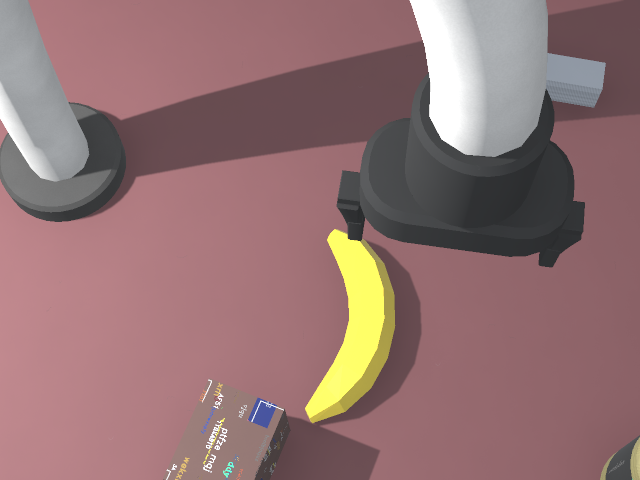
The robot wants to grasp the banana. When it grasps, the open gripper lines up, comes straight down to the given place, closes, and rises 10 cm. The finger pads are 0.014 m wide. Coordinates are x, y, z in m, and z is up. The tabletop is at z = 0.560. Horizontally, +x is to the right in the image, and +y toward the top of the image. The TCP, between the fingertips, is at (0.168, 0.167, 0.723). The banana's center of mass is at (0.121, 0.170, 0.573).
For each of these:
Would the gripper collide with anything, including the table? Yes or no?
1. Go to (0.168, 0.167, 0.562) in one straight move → Yes
